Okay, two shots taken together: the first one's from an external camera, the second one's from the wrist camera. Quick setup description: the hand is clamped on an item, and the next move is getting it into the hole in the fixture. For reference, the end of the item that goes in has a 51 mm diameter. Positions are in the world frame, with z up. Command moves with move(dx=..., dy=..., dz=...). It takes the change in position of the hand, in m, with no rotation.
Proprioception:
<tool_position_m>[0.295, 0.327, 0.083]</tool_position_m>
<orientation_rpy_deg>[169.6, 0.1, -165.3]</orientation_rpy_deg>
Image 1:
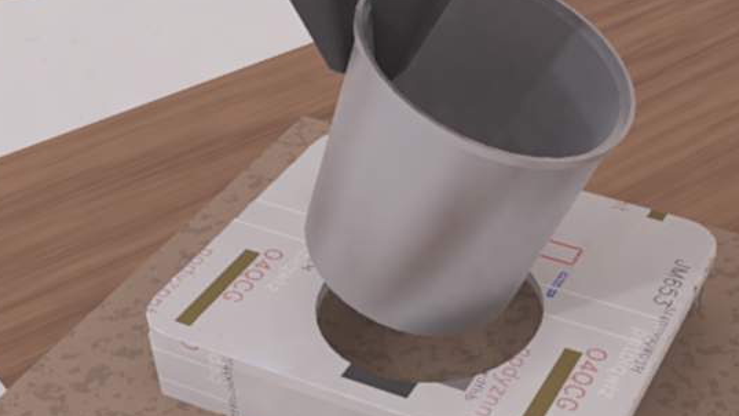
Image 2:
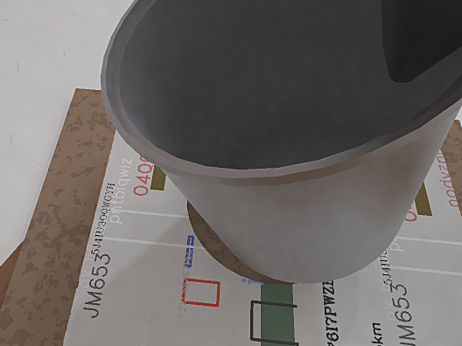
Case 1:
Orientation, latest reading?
[169.6, 0.1, -165.3]

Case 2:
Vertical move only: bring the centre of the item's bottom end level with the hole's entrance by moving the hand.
move(dx=0.000, dy=0.000, dz=-0.012)

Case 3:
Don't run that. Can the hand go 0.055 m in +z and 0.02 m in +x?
move(dx=0.020, dy=0.000, dz=0.055)
